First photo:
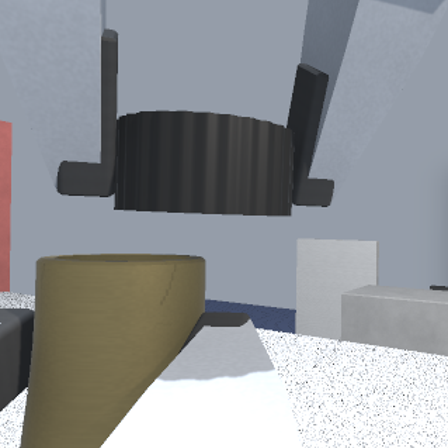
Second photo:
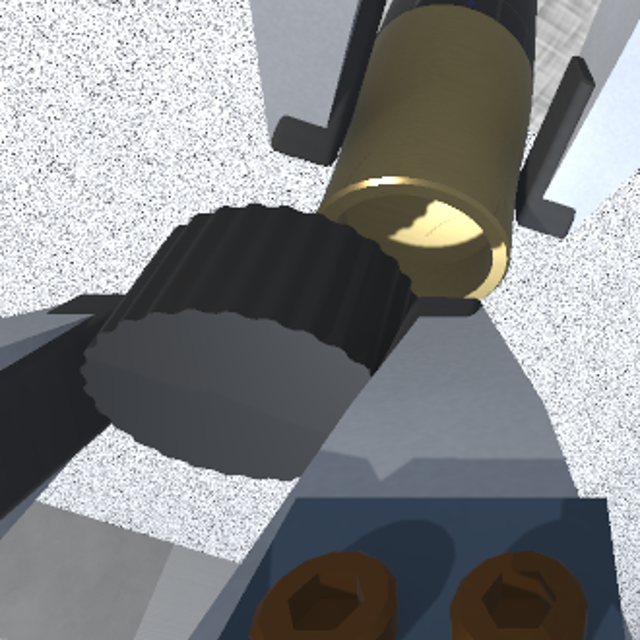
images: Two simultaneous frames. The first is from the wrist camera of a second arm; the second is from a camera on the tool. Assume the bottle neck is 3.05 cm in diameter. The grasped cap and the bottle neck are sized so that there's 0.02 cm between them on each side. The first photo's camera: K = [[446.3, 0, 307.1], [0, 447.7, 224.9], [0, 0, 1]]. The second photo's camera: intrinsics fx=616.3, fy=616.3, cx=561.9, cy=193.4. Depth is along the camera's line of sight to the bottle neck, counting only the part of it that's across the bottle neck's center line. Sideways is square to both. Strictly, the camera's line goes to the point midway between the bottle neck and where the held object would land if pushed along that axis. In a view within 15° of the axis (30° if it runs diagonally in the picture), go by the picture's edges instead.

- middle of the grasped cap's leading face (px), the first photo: (206, 212)
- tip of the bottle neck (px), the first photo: (126, 257)
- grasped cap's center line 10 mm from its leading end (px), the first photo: (208, 164)
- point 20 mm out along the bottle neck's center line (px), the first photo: (129, 155)
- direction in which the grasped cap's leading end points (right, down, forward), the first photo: [-0.04, 1.00, 0.03]
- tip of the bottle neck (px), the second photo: (411, 255)
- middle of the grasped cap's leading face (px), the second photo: (292, 299)
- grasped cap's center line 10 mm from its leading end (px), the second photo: (267, 358)
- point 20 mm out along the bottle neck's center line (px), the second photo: (385, 368)
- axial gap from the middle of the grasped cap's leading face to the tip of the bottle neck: 0.009 m
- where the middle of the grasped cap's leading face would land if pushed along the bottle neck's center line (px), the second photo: (311, 252)
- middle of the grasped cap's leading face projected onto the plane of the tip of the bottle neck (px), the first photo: (205, 257)
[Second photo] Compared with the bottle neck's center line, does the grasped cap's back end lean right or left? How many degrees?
left, 1°
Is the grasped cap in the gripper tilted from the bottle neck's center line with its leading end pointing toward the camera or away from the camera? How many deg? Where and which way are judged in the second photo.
away, 3°
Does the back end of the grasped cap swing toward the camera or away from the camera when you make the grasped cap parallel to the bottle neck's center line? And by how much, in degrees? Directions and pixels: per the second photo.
away, 3°
